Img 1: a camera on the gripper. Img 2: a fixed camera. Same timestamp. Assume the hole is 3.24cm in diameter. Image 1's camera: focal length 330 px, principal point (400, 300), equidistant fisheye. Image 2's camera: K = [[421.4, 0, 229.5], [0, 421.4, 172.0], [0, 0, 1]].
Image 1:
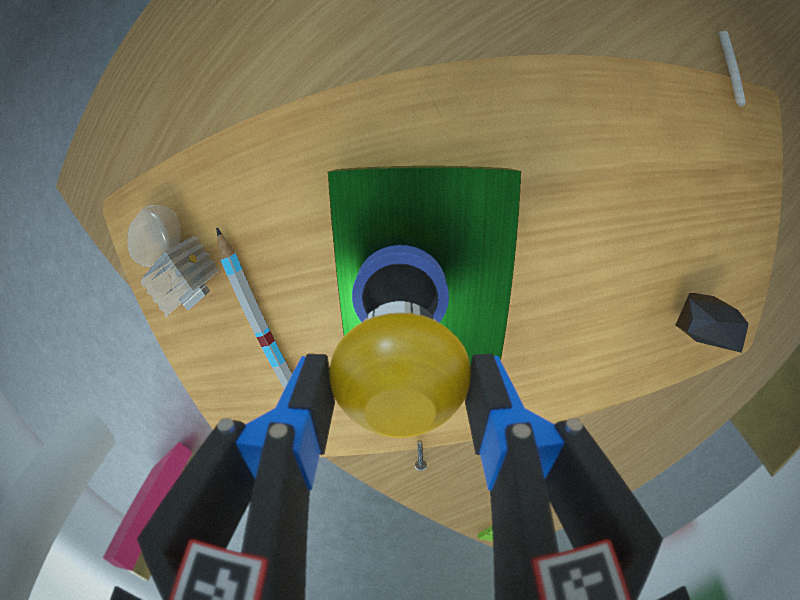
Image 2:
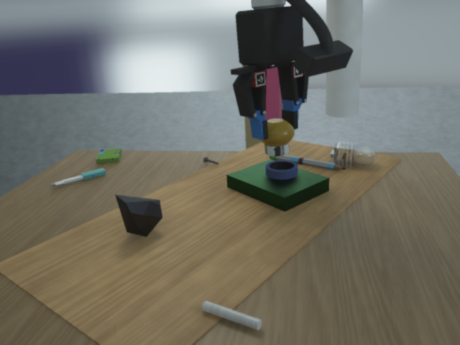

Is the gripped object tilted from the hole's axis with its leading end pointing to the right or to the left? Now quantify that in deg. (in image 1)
Left, 2°
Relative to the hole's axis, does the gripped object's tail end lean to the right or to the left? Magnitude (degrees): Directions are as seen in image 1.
Right, 2°
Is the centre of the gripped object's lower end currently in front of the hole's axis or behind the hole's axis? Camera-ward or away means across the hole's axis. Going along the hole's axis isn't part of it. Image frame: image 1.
Behind
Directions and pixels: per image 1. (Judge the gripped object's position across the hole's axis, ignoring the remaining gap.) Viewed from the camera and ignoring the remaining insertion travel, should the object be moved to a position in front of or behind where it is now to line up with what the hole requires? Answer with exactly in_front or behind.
in_front
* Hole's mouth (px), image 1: (400, 299)
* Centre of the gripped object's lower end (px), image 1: (400, 334)
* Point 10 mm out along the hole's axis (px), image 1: (399, 310)
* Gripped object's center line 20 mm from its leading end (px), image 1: (400, 365)
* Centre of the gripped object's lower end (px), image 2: (277, 152)
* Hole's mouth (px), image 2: (281, 165)
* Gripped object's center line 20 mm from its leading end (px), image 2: (276, 138)
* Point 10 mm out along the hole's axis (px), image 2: (281, 158)
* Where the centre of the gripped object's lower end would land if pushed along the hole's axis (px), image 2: (277, 164)
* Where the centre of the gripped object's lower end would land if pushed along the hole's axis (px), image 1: (401, 314)
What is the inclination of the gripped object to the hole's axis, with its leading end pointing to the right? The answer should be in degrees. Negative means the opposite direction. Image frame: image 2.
2
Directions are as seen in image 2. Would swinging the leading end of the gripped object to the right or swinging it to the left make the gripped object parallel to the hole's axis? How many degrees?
Left, 2°
